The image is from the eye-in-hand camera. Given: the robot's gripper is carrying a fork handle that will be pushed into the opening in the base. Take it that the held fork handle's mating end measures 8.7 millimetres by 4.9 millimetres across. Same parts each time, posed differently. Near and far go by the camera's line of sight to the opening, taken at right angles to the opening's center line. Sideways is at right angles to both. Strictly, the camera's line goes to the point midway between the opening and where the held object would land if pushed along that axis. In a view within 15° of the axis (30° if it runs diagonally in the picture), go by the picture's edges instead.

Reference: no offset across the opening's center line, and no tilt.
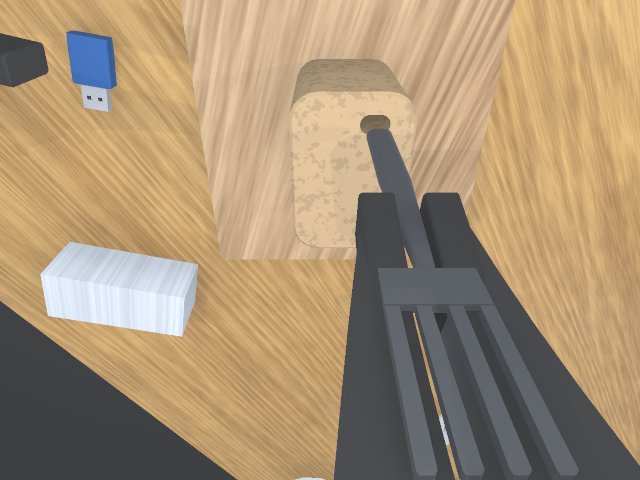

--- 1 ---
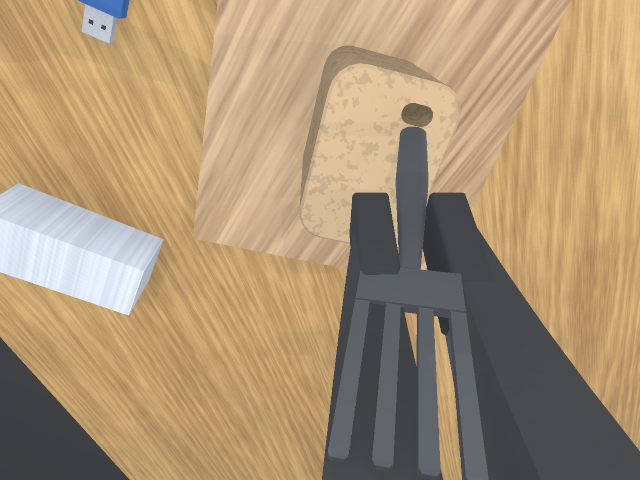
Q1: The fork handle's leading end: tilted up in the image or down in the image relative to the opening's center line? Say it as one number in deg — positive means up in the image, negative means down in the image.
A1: +4.4

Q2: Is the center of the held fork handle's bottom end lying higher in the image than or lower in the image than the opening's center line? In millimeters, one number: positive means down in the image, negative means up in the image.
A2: +4.8

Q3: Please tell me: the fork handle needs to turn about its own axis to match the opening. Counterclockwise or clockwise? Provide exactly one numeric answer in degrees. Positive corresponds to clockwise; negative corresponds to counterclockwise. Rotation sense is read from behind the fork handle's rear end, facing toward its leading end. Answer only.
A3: +13.8
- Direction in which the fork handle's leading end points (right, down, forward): [0.19, -0.56, 0.81]
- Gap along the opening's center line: 2.0 mm

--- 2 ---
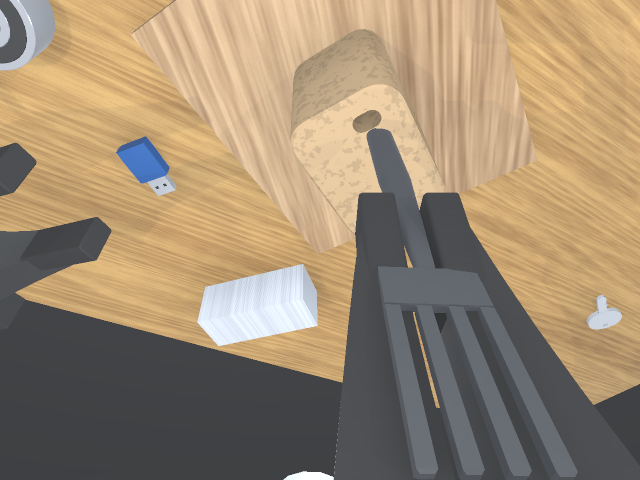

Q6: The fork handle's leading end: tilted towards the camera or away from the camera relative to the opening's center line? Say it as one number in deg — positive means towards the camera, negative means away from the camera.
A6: -10.0

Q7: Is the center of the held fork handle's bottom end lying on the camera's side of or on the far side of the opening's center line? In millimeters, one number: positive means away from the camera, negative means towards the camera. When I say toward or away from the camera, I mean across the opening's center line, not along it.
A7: -1.4

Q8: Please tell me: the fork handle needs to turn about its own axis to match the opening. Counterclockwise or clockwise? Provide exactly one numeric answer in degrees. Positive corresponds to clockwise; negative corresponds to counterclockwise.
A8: -32.8
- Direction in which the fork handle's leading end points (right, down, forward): [0.00, -0.55, 0.83]
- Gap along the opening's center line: 12.0 mm

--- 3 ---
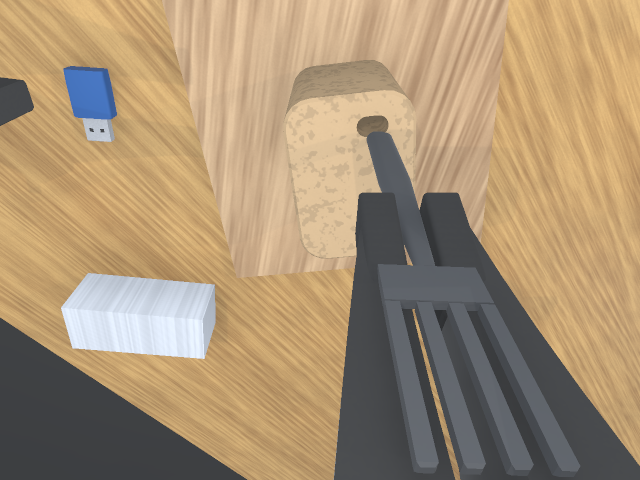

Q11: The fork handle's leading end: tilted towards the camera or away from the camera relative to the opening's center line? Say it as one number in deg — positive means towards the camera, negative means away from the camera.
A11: 0.0

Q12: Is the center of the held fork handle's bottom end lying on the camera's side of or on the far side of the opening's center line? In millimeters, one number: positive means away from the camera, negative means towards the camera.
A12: +3.2

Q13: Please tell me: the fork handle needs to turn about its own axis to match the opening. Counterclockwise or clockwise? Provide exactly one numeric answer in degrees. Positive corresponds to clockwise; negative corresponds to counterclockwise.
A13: -8.7
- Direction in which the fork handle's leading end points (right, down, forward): [0.00, -0.54, 0.84]
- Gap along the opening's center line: 1.8 mm

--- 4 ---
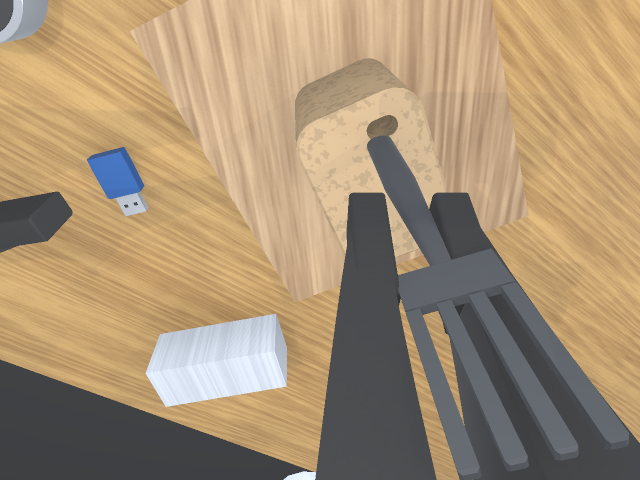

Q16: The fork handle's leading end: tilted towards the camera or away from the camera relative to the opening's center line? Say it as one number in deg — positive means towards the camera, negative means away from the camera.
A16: -1.9

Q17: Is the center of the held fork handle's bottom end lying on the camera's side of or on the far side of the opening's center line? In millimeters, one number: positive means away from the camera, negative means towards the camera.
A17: +3.0

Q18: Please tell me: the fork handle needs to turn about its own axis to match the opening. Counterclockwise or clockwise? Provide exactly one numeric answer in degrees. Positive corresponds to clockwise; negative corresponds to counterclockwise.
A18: -4.8
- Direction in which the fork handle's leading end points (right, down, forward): [-0.04, -0.51, 0.86]
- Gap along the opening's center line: 0.2 mm

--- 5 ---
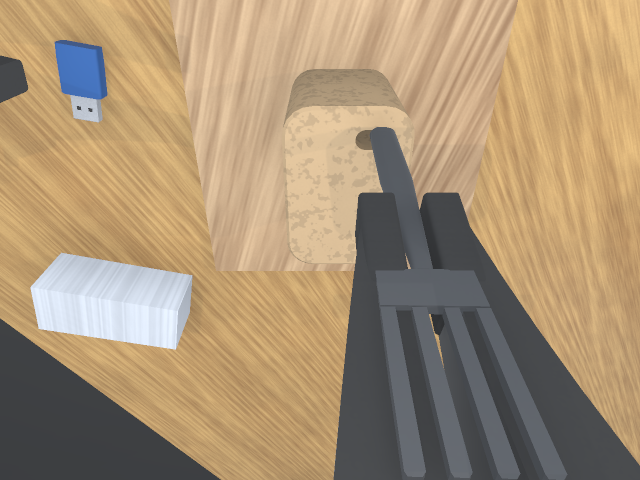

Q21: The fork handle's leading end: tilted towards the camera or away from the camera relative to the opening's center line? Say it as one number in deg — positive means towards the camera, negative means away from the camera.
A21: +0.1

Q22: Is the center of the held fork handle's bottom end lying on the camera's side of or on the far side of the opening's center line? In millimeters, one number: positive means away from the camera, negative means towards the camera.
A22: -2.0

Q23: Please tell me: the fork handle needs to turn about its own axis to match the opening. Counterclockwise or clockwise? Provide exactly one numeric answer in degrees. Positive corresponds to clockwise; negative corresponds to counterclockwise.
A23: 0.0
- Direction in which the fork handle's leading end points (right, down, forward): [0.02, -0.56, 0.83]
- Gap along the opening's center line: 0.2 mm

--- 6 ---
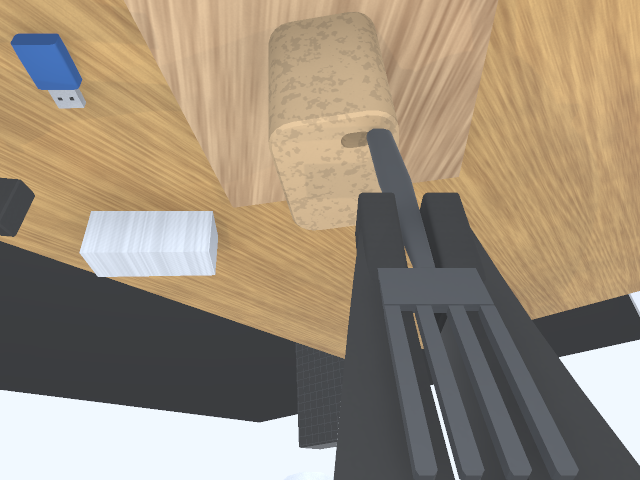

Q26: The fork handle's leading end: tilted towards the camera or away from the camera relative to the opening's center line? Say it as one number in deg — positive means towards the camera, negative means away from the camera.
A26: -24.2

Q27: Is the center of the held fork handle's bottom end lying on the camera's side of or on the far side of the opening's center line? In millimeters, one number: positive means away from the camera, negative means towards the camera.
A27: -2.2

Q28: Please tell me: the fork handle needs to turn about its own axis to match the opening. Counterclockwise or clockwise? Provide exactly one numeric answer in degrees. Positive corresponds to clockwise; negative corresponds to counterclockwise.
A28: -8.6
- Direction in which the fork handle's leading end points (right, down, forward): [0.00, -0.55, 0.83]
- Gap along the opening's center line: 0.8 mm
